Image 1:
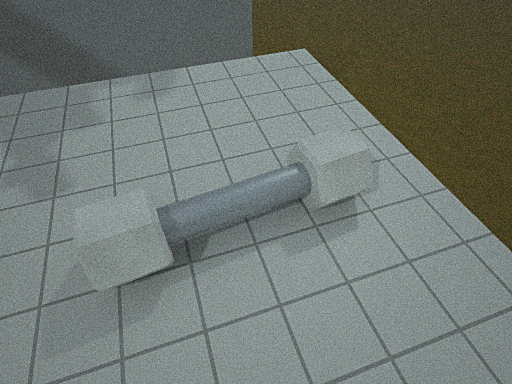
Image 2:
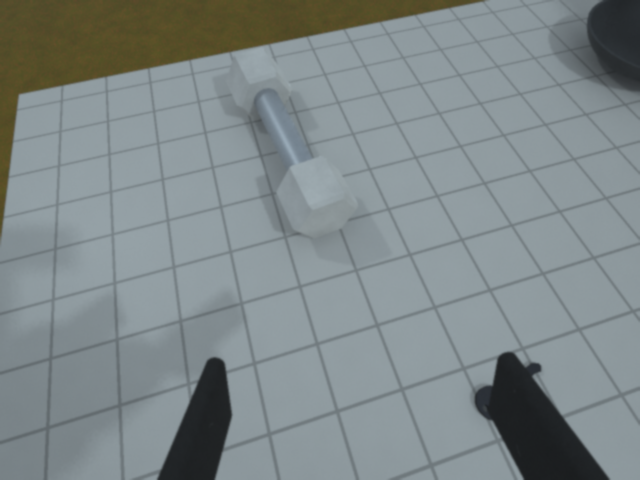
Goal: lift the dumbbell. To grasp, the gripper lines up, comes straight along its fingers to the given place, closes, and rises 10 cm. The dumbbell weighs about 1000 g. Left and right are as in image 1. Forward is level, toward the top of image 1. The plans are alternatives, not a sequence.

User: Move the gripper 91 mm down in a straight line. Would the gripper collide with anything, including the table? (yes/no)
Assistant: no

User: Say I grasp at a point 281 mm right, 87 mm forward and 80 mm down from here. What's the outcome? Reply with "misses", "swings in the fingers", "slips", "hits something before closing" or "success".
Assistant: misses

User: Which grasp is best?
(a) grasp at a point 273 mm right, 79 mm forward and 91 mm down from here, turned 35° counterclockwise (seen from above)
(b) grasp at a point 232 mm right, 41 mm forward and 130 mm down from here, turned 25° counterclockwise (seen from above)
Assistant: (b)
